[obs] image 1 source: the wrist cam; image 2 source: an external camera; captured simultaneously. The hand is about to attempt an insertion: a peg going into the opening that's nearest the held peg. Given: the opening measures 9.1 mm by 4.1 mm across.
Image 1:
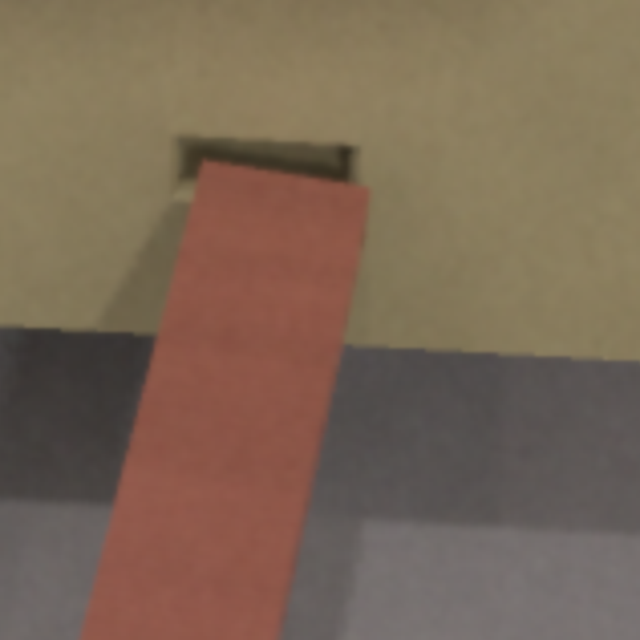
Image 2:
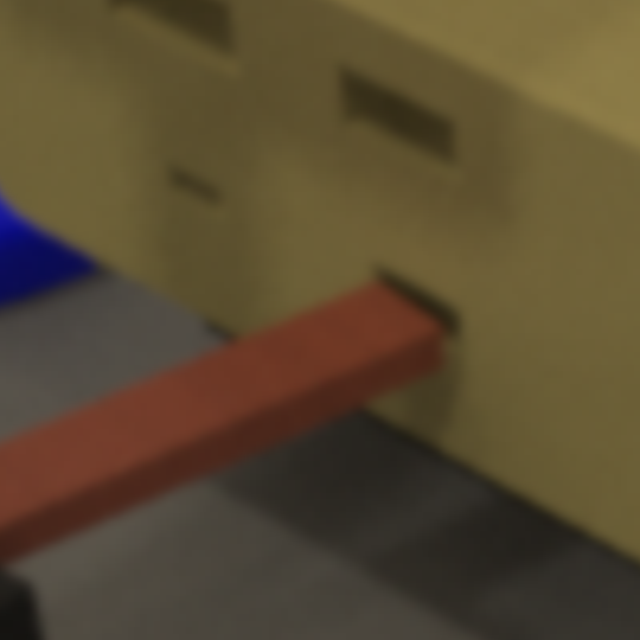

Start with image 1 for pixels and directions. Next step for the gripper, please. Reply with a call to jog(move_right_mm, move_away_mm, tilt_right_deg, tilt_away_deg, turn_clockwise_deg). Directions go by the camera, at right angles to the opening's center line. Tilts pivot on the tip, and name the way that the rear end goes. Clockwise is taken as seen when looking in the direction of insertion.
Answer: jog(-1.3, 0.1, 8, 2, 0)
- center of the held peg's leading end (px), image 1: (285, 197)
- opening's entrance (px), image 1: (263, 173)
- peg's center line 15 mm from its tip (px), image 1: (233, 423)
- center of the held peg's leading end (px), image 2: (412, 322)
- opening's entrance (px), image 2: (417, 309)
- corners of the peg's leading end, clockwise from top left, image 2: (378, 279), (445, 327), (447, 366), (381, 318)
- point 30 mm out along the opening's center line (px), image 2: (126, 484)
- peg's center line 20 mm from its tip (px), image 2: (199, 417)
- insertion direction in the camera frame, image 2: [0.60, -0.48, 0.65]
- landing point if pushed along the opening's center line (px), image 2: (427, 313)
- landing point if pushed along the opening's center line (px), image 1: (287, 173)
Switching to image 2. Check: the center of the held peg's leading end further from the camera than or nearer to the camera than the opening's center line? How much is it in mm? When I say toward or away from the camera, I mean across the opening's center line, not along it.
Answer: 1.0 mm nearer
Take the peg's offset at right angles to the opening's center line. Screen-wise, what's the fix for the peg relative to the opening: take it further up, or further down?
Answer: Take it further up on the screen.
